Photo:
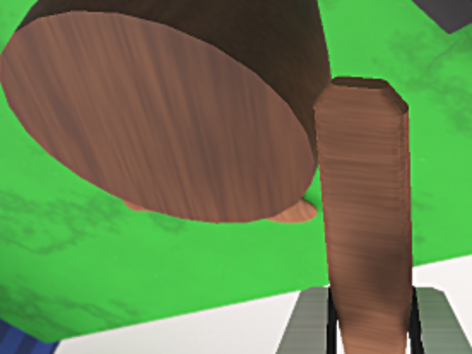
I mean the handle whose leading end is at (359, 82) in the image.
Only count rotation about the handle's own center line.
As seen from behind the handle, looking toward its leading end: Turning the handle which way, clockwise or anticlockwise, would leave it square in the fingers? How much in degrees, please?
15° clockwise
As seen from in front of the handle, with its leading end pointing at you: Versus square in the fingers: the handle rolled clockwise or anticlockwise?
Clockwise
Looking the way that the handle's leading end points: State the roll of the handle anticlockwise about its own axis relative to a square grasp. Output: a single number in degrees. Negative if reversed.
15
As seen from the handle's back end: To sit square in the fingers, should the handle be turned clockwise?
Yes
